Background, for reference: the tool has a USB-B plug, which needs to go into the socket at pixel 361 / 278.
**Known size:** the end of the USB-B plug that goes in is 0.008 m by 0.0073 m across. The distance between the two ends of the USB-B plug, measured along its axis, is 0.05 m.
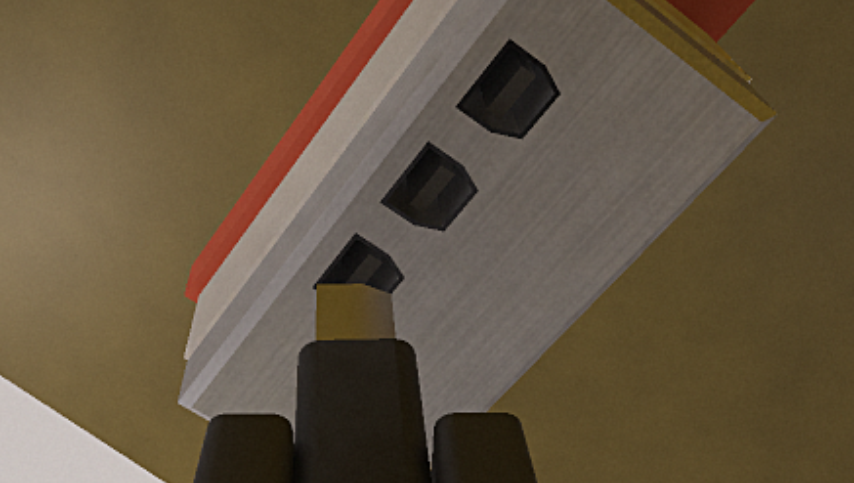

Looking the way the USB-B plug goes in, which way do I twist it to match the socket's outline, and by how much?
Clockwise, 37°

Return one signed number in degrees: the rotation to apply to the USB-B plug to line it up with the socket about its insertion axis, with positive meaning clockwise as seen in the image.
37

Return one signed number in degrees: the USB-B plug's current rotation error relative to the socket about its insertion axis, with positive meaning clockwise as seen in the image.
-37

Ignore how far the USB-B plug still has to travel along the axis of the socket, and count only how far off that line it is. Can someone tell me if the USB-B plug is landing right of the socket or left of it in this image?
It's landing left of it.

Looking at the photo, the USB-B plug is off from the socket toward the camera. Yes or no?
Yes
